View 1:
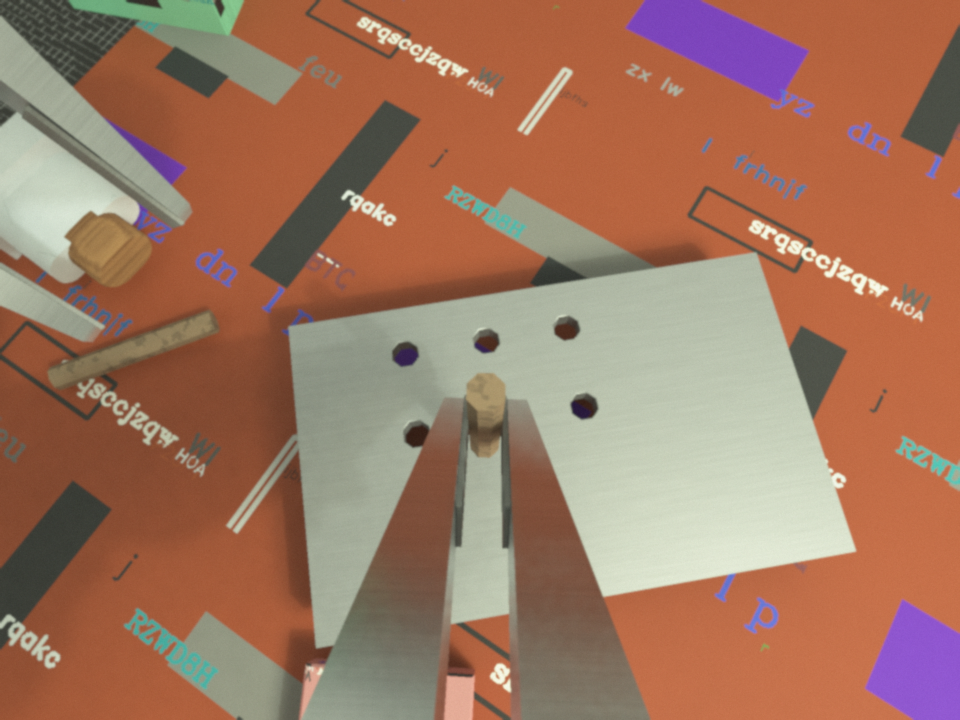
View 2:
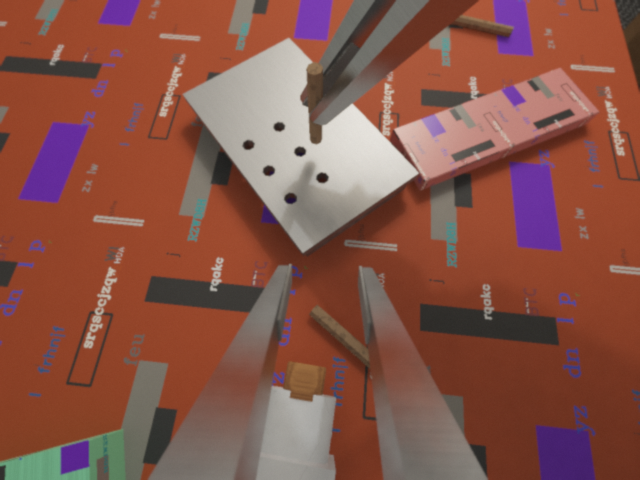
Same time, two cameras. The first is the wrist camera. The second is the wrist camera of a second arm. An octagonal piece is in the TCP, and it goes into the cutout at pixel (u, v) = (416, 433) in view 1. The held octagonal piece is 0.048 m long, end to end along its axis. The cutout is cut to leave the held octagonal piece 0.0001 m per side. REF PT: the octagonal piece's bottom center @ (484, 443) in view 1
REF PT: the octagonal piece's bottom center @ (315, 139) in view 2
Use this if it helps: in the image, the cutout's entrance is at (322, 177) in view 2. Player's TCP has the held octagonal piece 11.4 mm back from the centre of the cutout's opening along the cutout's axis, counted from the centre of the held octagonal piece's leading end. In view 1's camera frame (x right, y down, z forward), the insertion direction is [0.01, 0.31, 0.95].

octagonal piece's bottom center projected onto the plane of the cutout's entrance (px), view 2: (316, 151)
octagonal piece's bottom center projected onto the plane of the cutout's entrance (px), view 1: (484, 452)
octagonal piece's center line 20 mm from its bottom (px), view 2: (315, 114)

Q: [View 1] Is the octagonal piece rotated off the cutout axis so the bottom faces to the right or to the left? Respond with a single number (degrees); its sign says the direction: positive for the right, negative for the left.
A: 0
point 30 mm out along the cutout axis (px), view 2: (322, 145)

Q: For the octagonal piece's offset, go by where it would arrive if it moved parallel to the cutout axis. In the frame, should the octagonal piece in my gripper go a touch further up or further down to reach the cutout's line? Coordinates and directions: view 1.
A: up

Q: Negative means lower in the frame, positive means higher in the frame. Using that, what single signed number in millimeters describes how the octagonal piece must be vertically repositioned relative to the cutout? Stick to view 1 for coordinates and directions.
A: +4.8 mm
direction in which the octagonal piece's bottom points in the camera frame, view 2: [0.00, 0.34, 0.94]
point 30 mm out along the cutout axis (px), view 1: (403, 406)

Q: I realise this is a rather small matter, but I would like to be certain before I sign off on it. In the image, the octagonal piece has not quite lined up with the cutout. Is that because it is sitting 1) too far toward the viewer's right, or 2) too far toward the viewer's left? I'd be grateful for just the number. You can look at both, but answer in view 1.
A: 1

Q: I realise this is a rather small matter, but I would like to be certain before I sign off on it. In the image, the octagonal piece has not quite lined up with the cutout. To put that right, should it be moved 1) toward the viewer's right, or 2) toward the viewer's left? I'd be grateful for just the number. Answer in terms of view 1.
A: 2
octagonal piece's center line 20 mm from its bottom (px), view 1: (484, 426)
